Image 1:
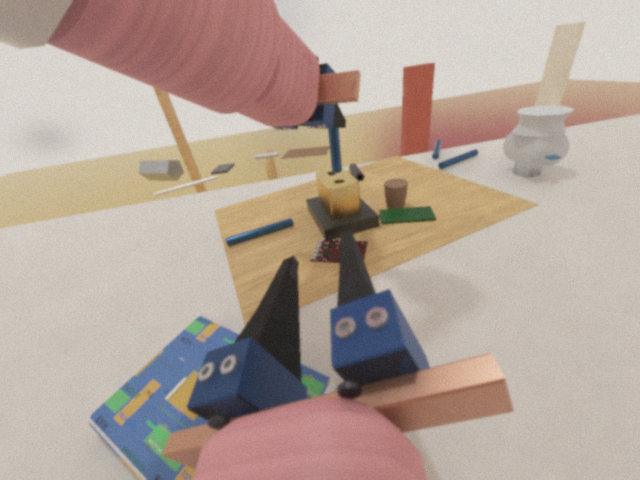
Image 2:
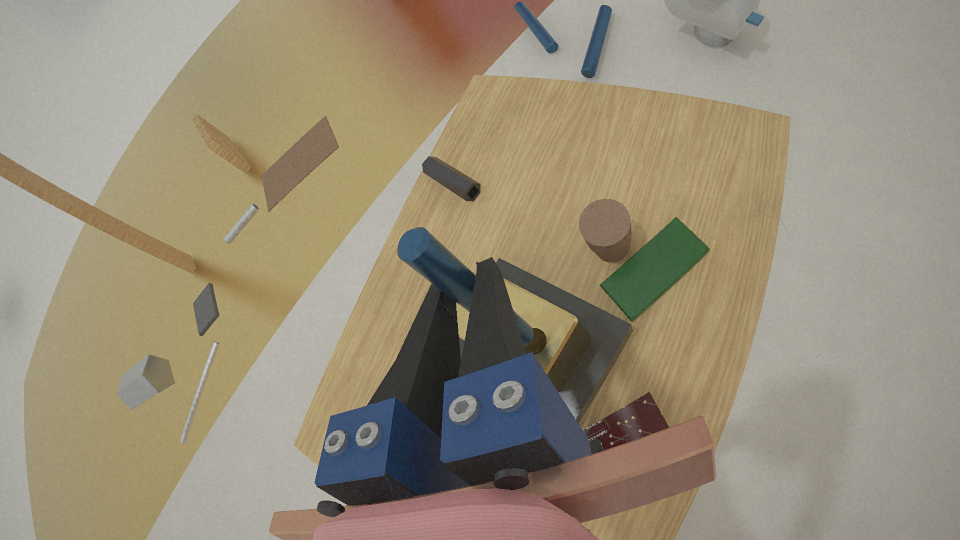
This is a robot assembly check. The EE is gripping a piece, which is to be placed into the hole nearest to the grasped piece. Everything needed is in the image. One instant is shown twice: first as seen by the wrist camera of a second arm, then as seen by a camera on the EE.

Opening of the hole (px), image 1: (339, 181)
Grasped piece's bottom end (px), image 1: (337, 172)
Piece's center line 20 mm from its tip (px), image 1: (335, 150)
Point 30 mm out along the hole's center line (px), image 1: (335, 149)
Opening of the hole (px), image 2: (533, 341)
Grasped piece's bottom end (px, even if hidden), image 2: (522, 336)
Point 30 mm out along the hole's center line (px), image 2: (506, 322)
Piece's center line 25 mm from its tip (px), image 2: (493, 311)
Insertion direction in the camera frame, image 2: [0.42, 0.37, 0.83]
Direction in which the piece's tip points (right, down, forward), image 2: [0.48, 0.46, 0.75]
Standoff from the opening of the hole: 0.9 cm
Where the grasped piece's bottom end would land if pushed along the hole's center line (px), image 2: (529, 340)
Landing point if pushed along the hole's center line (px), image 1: (338, 181)

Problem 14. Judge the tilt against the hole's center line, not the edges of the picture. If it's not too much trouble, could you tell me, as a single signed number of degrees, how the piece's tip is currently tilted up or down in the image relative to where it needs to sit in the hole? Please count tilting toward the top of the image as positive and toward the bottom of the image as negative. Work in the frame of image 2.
-7°

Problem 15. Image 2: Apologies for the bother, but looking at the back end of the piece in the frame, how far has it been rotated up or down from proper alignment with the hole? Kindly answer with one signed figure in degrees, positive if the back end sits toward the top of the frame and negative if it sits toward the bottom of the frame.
+7°

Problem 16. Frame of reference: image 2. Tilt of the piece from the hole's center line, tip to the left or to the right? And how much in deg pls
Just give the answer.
Right, 4°

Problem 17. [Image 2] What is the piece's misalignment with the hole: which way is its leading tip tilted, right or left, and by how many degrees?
Right, 4 degrees

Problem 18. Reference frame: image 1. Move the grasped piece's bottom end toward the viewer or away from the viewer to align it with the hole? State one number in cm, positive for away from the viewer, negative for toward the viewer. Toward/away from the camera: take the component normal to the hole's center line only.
-0.1

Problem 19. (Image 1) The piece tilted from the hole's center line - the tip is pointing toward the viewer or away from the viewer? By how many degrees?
Toward, 8°

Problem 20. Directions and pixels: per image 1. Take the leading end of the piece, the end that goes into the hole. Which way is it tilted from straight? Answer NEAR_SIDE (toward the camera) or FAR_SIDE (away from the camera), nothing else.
NEAR_SIDE
